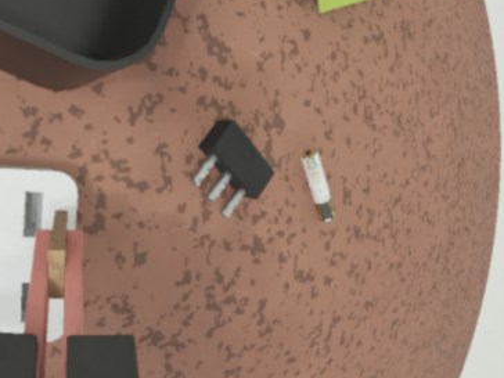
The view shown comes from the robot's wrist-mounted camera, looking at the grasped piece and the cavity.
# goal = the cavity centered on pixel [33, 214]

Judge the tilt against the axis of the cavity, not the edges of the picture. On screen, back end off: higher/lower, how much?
Lower, 5.5°
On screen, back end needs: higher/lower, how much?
Higher, 5.5°
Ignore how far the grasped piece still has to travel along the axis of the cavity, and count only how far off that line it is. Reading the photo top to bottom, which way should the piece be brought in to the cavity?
Toward the top
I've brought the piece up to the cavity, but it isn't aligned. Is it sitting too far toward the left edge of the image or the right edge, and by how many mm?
The right edge, 9.3 mm
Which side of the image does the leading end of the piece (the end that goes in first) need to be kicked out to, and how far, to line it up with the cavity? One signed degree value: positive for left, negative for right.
15.0°
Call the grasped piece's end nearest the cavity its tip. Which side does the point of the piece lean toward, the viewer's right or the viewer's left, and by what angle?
The viewer's right, 15.0°
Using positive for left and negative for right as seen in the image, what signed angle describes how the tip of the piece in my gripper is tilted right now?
-15.0°
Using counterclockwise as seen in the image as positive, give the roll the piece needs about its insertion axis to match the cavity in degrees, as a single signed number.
-3.8
